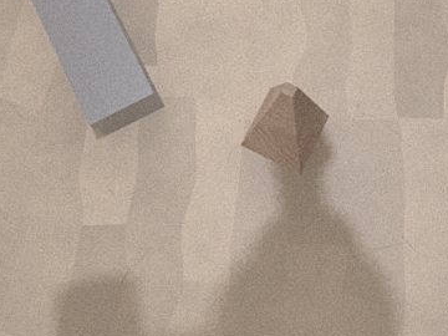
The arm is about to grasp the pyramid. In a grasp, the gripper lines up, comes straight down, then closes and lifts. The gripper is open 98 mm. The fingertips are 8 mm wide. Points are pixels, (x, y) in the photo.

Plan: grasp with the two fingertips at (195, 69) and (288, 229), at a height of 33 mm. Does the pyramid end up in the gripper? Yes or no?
No
